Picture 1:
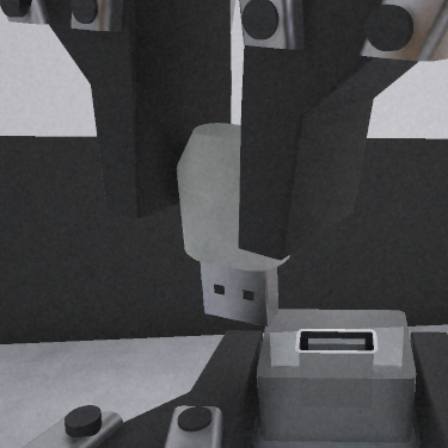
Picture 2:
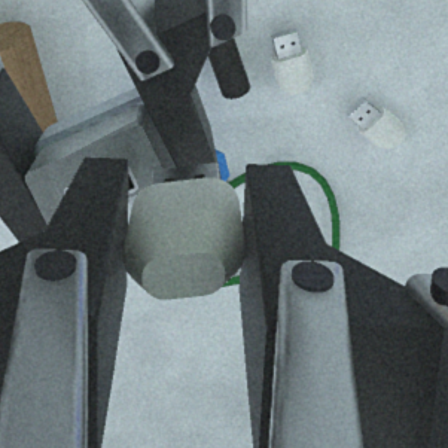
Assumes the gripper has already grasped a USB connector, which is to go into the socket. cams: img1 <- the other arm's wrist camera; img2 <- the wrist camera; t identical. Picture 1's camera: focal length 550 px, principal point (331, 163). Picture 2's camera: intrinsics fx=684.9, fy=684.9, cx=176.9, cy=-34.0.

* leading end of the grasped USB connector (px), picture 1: (241, 313)
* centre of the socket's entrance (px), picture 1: (336, 340)
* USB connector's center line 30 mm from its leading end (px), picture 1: (231, 148)
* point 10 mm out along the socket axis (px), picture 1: (336, 290)
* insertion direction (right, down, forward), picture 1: [0.00, 0.93, 0.36]
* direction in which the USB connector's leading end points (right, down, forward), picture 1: [-0.01, 0.93, 0.36]
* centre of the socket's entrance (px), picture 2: (100, 189)
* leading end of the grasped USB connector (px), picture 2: (186, 177)
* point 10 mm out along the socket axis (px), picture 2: (93, 213)
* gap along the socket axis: 2.8 mm
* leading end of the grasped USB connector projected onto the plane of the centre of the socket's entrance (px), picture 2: (186, 171)
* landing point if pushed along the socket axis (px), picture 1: (242, 326)
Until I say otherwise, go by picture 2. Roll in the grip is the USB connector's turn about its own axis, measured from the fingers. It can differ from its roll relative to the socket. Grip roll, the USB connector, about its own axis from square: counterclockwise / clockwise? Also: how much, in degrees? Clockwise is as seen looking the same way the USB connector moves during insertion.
counterclockwise, 9 degrees
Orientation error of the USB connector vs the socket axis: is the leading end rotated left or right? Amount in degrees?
0 degrees
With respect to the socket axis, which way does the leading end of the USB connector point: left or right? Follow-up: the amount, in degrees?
0 degrees
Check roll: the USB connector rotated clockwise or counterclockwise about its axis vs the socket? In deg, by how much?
clockwise, 17 degrees
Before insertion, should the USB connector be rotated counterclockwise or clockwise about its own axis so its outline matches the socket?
counterclockwise
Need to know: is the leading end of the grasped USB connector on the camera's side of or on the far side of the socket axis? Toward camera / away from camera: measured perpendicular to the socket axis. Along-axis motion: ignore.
camera's side
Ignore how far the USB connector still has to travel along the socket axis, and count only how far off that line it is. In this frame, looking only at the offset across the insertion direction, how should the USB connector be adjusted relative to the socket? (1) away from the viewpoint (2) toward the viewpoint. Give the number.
1
